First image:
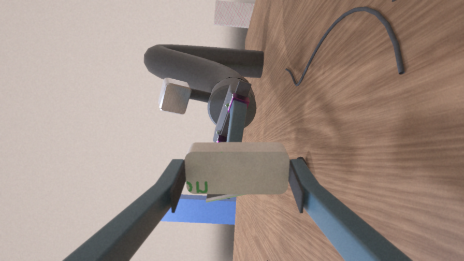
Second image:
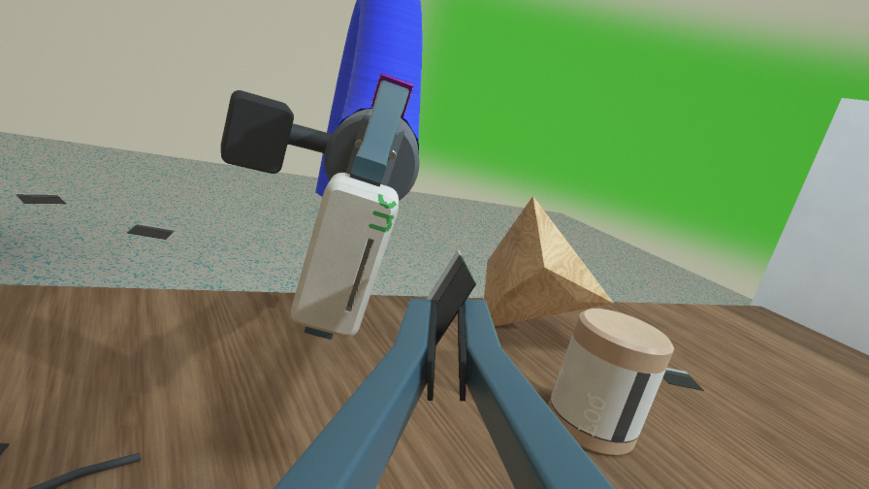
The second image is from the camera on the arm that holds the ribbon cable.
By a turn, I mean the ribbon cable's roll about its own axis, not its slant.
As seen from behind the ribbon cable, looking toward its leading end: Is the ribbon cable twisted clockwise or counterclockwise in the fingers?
Clockwise
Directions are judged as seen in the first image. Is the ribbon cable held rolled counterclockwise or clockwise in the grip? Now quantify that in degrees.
Counterclockwise, 31.0 deg
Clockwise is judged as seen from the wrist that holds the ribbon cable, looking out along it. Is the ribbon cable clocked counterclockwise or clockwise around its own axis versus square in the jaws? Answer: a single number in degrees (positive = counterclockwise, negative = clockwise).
-31.0
